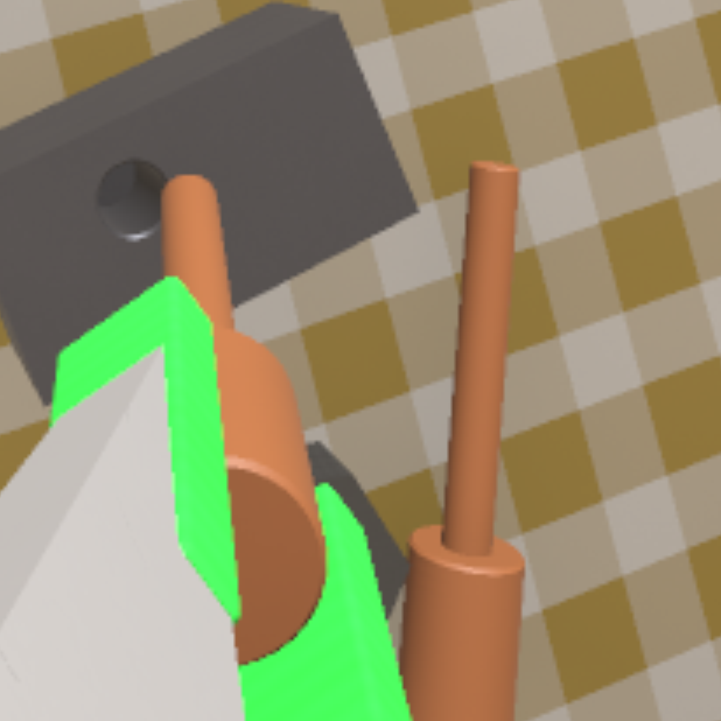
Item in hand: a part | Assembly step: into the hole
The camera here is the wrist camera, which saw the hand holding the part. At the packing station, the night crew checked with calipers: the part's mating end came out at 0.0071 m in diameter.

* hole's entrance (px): [133, 199]
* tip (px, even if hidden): [188, 201]
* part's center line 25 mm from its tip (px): [195, 284]
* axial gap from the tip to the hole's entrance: 4 mm
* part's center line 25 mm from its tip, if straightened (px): [249, 245]
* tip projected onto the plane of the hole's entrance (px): [180, 195]
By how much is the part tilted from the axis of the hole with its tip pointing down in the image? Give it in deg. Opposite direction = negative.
-9
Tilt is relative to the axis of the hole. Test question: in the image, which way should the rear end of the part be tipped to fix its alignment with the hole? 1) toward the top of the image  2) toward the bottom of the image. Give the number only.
1
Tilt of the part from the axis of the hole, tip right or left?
right
